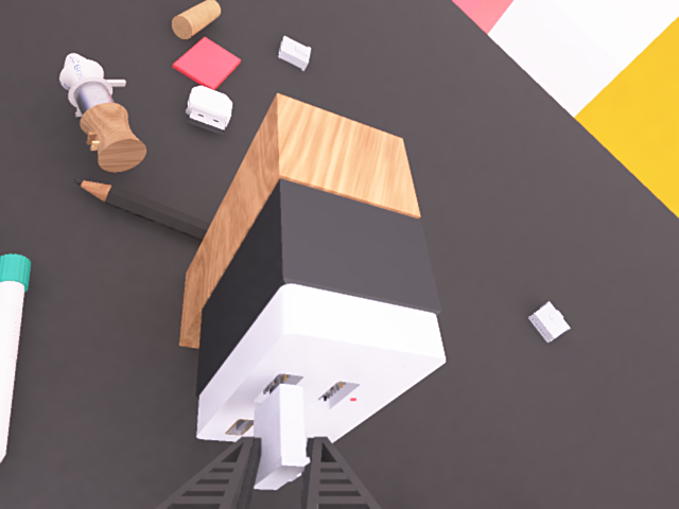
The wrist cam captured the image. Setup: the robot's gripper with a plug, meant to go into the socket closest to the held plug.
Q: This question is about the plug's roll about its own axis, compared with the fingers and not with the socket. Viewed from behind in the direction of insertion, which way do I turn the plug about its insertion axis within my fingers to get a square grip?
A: Anticlockwise
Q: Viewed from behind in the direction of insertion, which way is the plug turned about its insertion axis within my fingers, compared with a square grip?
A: Clockwise
